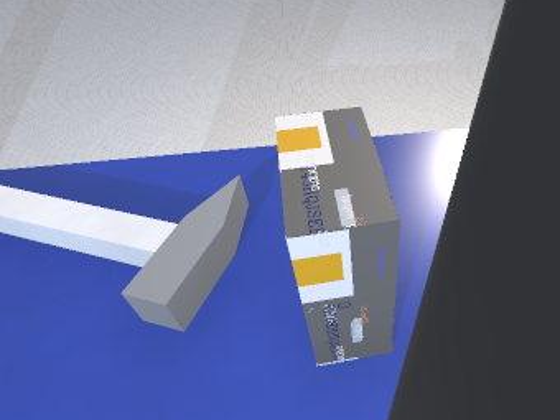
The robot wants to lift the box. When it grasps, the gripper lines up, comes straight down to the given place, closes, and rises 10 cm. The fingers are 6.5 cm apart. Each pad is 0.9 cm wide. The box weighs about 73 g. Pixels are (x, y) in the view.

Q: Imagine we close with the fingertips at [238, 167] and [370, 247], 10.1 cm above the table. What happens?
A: The fingers miss it, and close on air.
